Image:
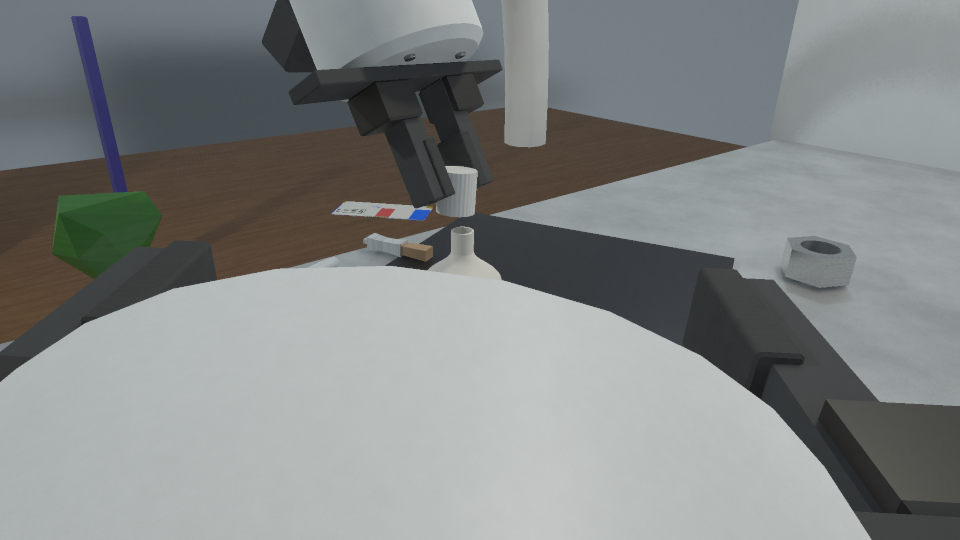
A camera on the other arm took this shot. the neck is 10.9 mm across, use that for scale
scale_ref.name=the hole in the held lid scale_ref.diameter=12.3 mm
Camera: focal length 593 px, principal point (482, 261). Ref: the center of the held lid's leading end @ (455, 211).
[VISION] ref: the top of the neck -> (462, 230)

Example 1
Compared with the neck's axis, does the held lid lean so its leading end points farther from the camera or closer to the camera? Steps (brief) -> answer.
If it were straight, the held lid would be seen about 71° from end-on
It's seen about 75° from end-on
Its upper end leans 75 - 71 = 4° farther from the camera, so its leading end points closer to the camera
Answer: closer

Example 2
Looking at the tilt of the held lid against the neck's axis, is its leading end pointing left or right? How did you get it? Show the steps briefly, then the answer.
Leading end at (455, 211)
10 mm back along its center line: (456, 190)
If it were straight, that would be at (455, 191)
The difference has a component of 1.3 px right
At about 2.19 px/mm, that's 1.3 / 2.19 = 0.6 mm
Its upper end leans asin(0.6 / 10) = 3° that way, so its leading end points left
Answer: left

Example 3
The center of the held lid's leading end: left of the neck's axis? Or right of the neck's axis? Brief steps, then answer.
Leading end at (455, 211), neck at (462, 230)
Gap along the axis ≈ 10.3 mm
Pushed straight on, it lands at (455, 232)
Its miss has a component of 7.2 px left
Scale that way ≈ 2.11 px/mm
Offset = 7.2 / 2.11 = 3.4 mm
Answer: left
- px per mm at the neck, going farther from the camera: 0.8
